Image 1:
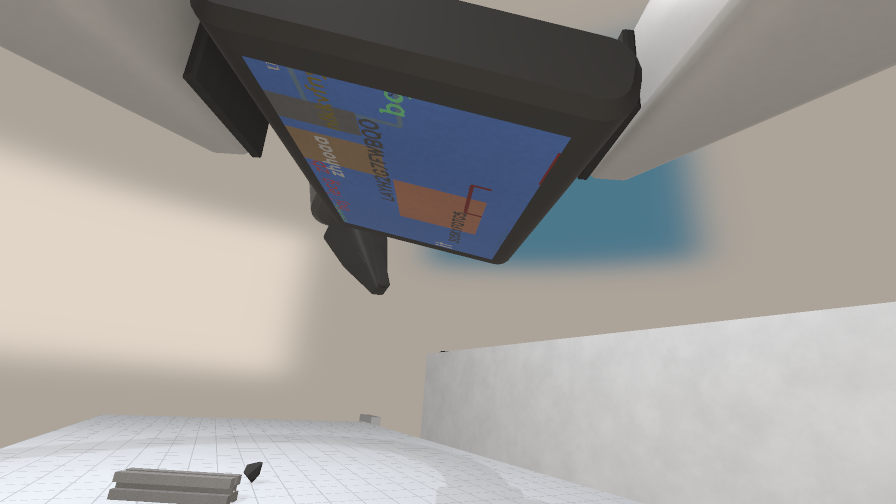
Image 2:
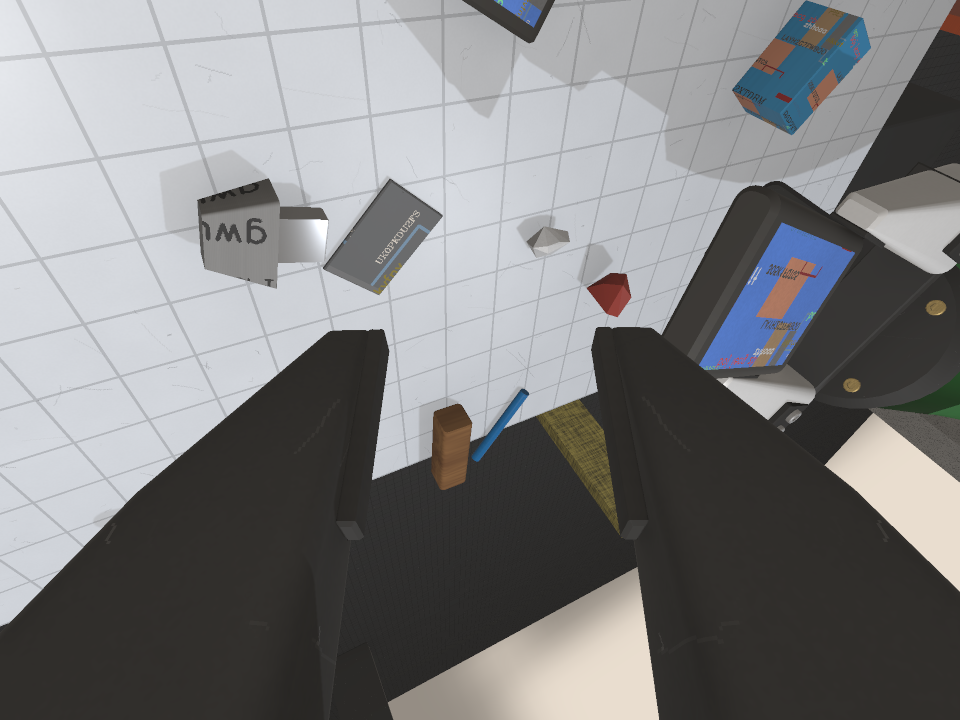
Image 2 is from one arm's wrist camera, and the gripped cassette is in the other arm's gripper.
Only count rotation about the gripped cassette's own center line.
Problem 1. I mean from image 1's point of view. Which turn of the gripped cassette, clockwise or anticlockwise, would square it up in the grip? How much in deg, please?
10° anticlockwise

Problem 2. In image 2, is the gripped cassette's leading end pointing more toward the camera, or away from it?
Toward

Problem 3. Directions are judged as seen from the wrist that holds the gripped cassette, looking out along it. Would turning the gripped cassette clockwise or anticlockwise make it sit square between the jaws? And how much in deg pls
10° anticlockwise

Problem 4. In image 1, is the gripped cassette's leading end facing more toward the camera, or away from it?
Away
